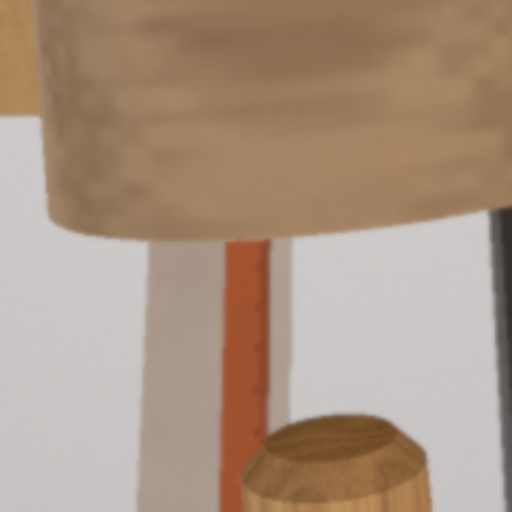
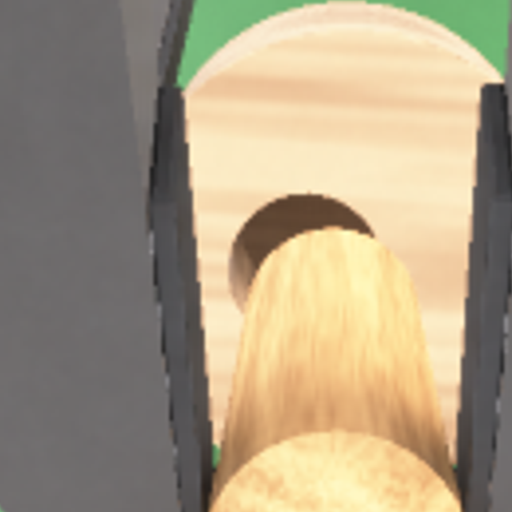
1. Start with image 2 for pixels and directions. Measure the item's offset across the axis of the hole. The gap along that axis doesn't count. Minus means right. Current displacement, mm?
-2.4 mm

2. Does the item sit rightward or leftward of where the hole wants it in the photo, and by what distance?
Rightward, 2.4 mm

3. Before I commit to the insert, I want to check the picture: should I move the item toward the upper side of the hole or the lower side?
Move it toward the lower side in the picture.
